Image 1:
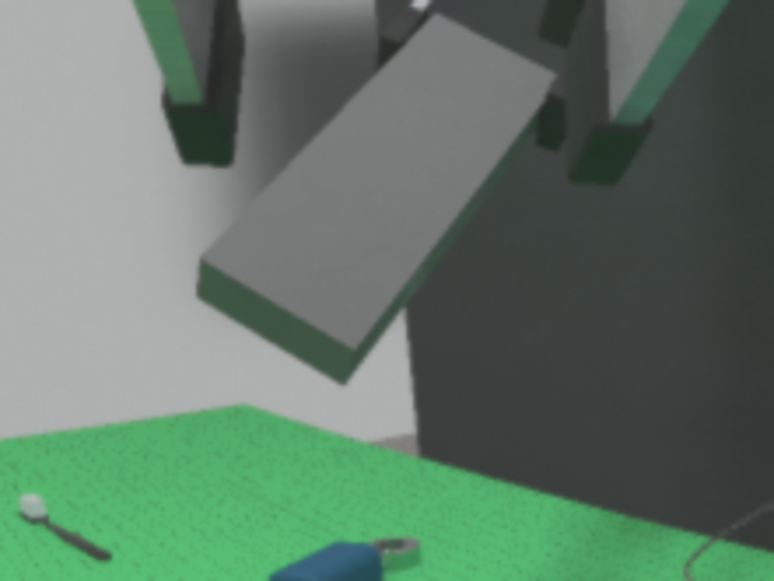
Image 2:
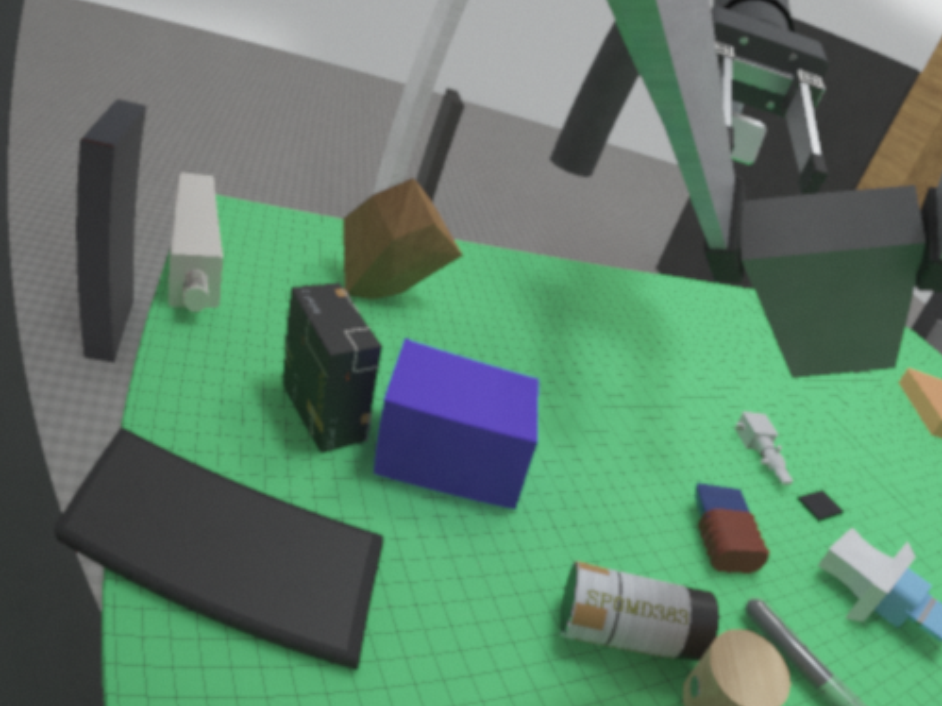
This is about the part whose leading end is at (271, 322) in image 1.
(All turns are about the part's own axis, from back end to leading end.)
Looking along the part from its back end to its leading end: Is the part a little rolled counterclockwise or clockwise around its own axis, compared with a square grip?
Counterclockwise
